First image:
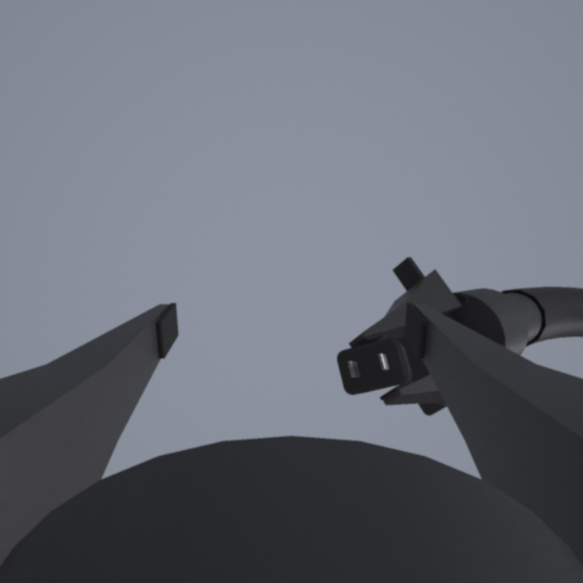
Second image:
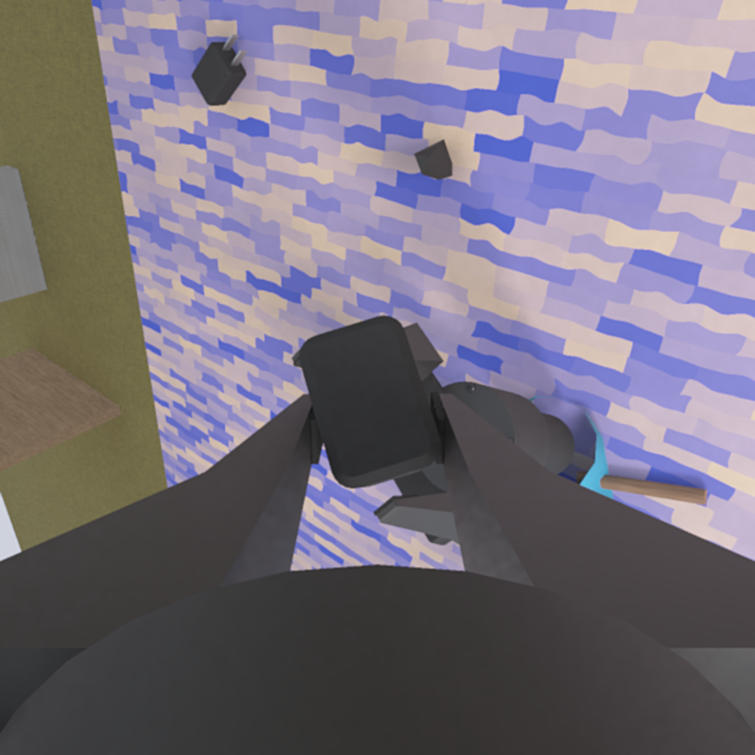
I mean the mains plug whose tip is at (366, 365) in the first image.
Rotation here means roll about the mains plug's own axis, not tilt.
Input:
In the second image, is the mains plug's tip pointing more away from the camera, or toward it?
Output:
away

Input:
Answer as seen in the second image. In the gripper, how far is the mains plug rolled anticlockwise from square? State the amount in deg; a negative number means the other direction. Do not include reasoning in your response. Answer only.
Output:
17

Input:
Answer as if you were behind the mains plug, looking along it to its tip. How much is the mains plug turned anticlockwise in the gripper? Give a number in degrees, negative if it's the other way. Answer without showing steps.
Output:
17

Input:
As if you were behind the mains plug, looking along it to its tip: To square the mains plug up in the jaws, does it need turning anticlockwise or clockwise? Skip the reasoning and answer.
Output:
clockwise
